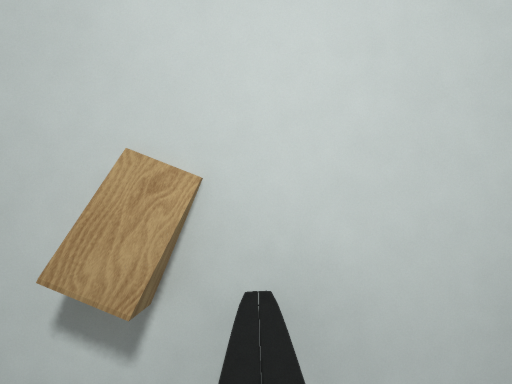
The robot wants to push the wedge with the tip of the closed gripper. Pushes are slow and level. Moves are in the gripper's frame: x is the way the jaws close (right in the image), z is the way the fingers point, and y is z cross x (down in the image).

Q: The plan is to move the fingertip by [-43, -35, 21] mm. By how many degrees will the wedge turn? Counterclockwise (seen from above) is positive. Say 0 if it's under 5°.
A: 24

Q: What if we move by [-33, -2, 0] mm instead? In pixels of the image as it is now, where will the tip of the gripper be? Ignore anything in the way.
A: [183, 294]
